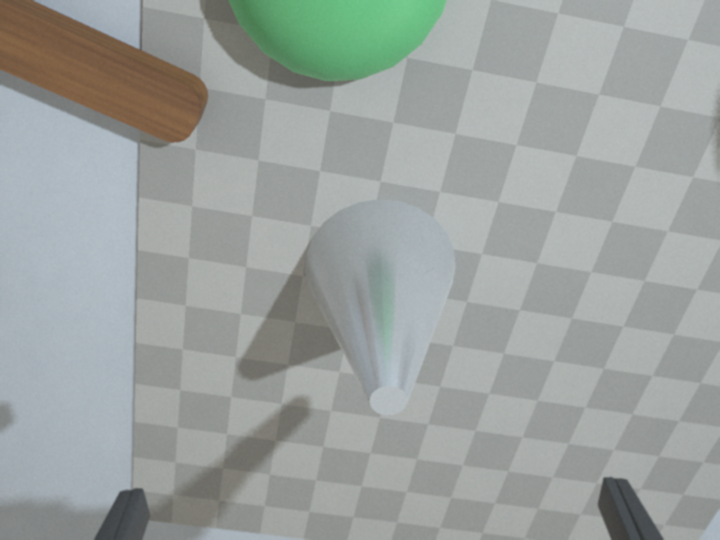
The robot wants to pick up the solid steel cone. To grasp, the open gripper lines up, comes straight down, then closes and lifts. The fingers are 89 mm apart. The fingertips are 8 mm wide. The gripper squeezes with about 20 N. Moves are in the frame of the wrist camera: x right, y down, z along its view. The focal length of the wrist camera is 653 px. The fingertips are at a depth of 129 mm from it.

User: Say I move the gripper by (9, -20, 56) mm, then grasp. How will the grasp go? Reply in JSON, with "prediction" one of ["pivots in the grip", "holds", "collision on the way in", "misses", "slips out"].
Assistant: {"prediction": "holds"}

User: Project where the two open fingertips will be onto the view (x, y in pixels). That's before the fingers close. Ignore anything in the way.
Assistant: (242, 359) and (558, 351)

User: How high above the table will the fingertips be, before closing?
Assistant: 47 mm

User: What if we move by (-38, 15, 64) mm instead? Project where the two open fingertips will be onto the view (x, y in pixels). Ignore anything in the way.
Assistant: (87, 474) and (389, 467)

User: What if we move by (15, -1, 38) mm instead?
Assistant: (254, 445) and (604, 436)
